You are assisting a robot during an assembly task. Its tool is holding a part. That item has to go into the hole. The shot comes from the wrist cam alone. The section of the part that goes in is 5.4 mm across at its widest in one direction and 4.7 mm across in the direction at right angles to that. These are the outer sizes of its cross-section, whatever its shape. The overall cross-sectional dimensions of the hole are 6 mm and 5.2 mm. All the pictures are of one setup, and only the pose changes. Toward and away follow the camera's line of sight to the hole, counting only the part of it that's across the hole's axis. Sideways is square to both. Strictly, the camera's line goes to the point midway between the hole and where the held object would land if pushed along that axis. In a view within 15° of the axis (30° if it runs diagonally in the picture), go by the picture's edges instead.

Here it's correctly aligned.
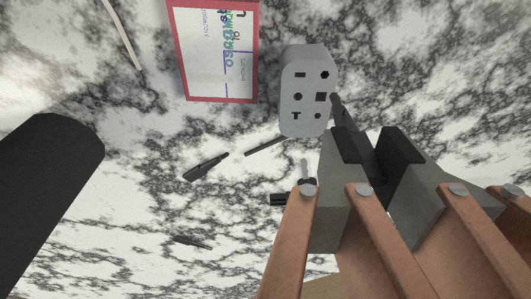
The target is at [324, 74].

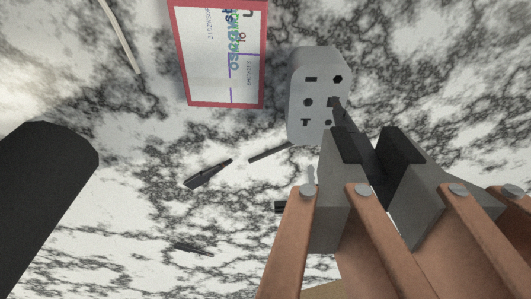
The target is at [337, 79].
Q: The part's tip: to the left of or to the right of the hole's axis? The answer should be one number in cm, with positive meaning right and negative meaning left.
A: -0.7
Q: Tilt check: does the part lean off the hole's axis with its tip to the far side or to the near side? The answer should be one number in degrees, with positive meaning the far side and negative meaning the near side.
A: 3
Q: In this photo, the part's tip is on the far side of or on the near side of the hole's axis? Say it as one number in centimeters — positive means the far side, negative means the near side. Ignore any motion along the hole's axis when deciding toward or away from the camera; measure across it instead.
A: 0.3
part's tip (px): [333, 98]
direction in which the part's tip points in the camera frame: [0.02, -0.64, 0.77]

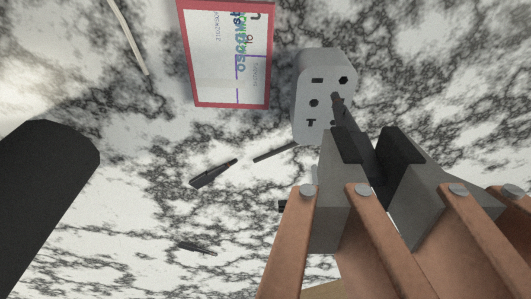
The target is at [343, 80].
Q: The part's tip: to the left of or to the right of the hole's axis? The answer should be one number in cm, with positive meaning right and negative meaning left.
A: -0.8
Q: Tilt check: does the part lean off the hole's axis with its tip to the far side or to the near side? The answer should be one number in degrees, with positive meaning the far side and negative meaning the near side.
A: 0
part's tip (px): [334, 93]
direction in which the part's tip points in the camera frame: [0.01, -0.68, 0.73]

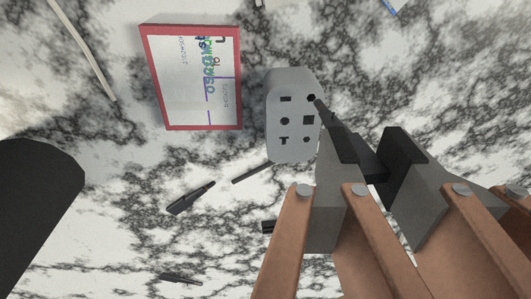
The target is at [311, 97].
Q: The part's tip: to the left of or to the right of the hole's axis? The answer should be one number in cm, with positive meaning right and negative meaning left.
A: 0.2
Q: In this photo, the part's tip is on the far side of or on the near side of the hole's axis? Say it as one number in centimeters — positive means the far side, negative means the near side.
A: -0.3
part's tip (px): [316, 101]
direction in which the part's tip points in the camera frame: [-0.16, -0.60, 0.78]

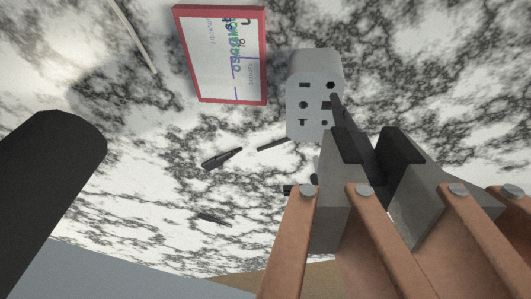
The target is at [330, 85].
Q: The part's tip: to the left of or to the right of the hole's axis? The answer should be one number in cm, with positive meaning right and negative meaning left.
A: 0.1
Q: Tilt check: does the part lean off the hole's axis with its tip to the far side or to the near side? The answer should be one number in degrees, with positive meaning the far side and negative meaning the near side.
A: 5
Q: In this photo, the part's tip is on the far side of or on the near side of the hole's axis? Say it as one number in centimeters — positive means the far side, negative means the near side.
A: -0.4
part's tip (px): [332, 94]
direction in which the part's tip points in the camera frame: [0.00, -0.67, 0.74]

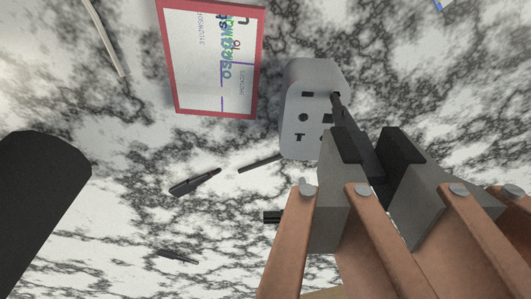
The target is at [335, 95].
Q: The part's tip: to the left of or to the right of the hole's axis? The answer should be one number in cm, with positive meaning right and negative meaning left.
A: -0.1
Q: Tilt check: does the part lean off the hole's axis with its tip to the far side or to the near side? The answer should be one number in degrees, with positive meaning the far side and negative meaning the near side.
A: 1
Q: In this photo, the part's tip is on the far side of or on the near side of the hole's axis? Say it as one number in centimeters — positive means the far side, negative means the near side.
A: -0.1
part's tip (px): [333, 95]
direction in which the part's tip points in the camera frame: [0.00, -0.67, 0.74]

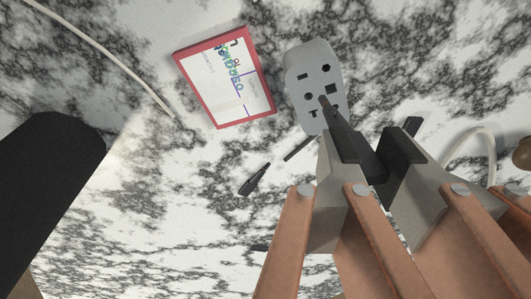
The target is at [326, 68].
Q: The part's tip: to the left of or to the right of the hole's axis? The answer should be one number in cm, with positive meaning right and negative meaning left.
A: -0.9
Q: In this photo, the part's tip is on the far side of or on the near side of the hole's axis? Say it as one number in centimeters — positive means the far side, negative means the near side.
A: 0.1
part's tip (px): [321, 97]
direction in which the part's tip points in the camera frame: [-0.12, -0.65, 0.75]

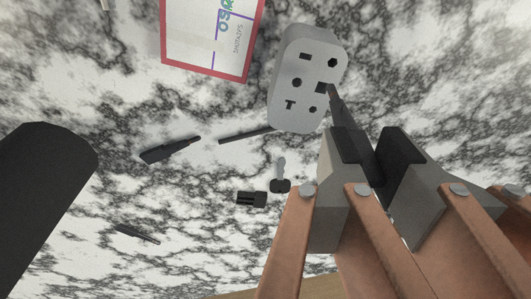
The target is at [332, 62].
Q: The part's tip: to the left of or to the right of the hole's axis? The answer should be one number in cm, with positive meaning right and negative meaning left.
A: -0.6
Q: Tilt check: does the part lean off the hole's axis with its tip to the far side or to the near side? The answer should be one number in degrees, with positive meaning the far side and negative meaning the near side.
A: -8
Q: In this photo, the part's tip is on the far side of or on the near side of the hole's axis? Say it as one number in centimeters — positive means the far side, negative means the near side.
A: 0.6
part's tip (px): [330, 85]
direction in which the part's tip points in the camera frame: [-0.05, -0.76, 0.65]
